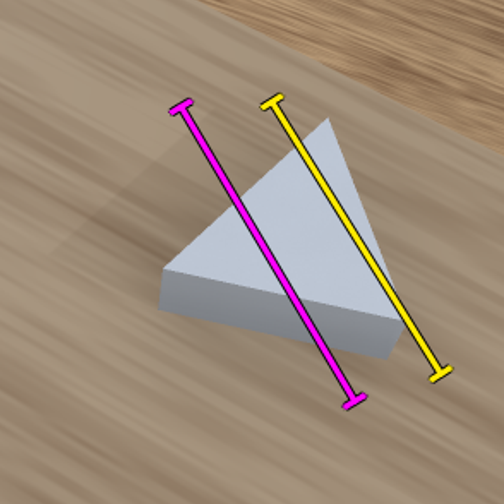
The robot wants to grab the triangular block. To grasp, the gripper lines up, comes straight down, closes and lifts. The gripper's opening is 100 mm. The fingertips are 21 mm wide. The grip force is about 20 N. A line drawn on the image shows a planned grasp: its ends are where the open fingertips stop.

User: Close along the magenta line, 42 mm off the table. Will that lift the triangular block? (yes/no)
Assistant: no
